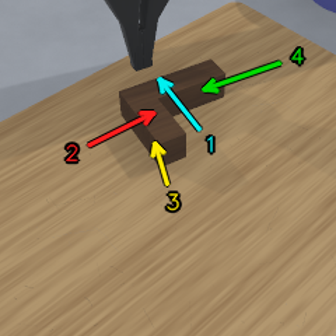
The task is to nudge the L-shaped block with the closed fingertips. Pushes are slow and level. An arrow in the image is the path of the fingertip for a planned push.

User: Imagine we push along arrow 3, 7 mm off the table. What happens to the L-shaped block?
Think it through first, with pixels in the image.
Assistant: The push goes from [167, 184] to [155, 143].
In the image, it goes mostly up.
The center of mass is at [168, 106].
The push's line passes left of the center of mass.
Pushing up, left of the center of mass, turns it clockwise.
Answer: It slides, and turns clockwise by about 5° (seen from above).
